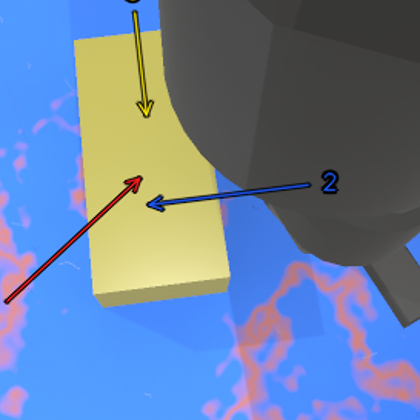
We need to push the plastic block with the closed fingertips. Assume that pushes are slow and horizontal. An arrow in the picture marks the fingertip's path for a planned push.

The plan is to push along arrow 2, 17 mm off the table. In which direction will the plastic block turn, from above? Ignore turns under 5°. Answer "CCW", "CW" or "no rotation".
CW
